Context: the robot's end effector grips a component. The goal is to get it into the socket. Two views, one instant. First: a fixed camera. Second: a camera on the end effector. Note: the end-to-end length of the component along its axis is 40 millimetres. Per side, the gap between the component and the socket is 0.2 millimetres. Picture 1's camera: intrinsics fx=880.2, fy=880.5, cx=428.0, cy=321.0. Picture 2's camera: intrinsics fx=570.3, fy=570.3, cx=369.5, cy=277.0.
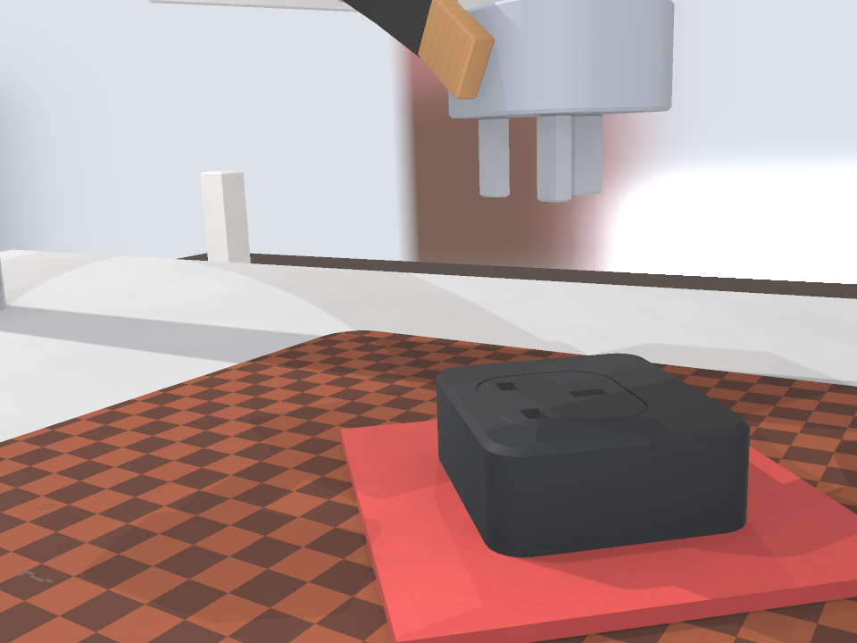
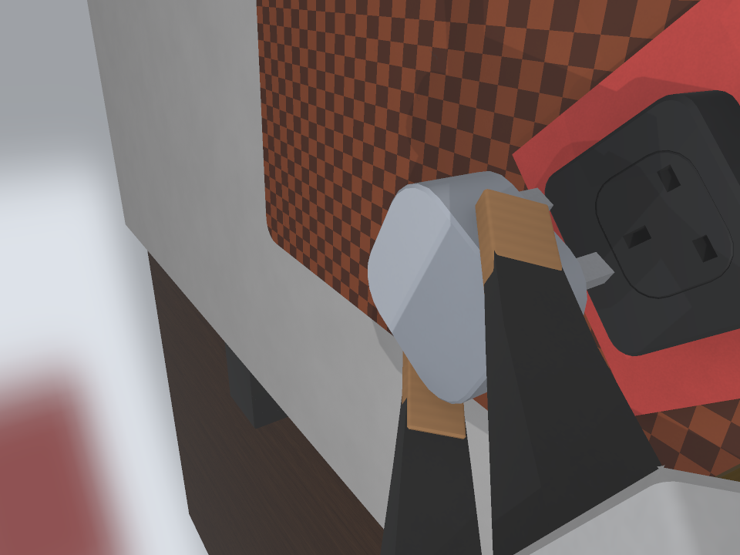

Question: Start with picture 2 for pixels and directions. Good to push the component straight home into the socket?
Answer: Not yet. Roll the component 20° clockwise, as seen from its tail end. Then slide it straight in.
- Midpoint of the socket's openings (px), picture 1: (558, 395)
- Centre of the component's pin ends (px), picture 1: (557, 196)
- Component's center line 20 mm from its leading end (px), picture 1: (557, 104)
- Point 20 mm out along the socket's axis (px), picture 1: (557, 313)
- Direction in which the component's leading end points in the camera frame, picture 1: [0.03, 0.98, 0.21]
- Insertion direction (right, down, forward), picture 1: [0.04, 0.98, 0.21]
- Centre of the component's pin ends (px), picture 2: (551, 258)
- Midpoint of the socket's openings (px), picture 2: (657, 227)
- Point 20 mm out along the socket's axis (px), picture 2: (616, 239)
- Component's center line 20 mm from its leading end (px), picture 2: (493, 276)
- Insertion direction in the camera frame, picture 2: [0.83, -0.22, 0.51]
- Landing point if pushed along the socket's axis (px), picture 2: (657, 227)
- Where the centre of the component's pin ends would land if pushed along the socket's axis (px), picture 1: (558, 395)
